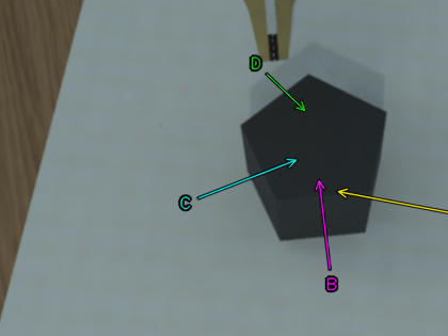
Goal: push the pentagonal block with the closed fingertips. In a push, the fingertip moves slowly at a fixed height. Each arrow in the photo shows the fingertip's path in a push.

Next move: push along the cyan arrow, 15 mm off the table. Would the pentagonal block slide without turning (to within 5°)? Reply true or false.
false
